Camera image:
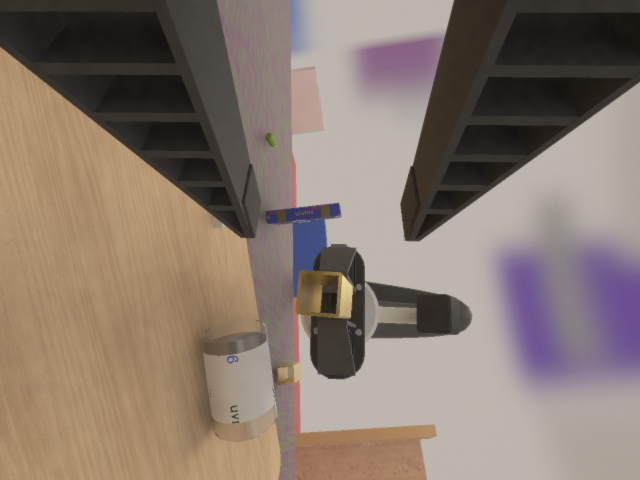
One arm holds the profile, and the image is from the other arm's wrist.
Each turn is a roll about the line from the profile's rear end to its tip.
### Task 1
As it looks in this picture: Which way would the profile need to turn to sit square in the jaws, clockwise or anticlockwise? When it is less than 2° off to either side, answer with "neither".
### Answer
Anticlockwise
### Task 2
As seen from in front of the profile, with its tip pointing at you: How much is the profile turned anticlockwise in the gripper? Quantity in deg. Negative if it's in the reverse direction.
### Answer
-3
